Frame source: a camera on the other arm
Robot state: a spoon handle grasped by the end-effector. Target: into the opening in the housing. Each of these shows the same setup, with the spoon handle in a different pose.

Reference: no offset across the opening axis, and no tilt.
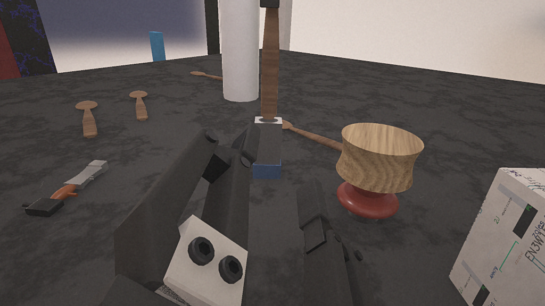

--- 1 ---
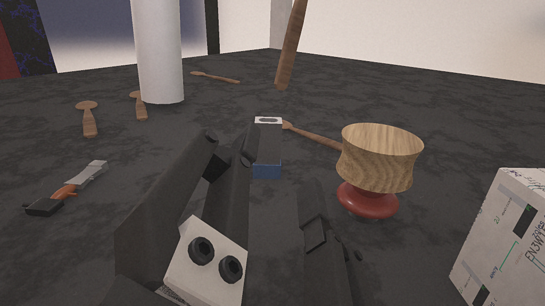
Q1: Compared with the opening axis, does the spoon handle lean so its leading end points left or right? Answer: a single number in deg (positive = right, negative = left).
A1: -11.1

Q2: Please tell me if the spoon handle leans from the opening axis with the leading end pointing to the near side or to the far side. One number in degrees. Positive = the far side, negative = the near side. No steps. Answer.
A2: -9.8

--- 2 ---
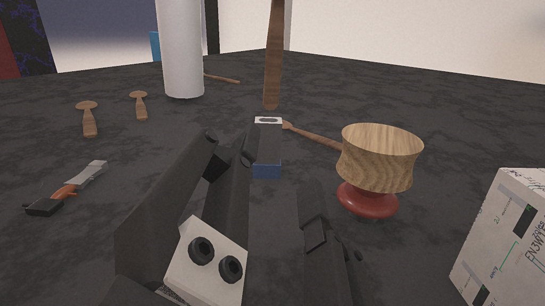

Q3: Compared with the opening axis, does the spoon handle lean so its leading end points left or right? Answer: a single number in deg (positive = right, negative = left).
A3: -2.1

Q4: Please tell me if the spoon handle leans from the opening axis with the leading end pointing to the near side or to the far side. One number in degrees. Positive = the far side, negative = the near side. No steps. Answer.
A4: +2.0

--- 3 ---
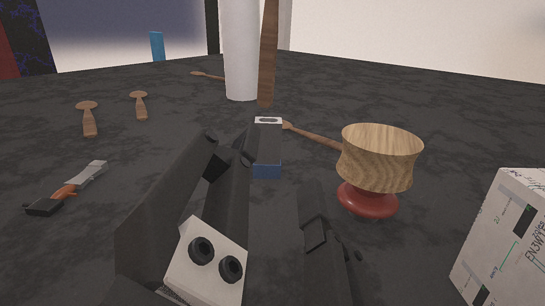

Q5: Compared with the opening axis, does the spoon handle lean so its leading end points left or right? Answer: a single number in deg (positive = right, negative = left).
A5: -2.5

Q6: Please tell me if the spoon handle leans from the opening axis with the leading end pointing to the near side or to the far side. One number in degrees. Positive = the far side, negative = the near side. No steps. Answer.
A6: -0.1
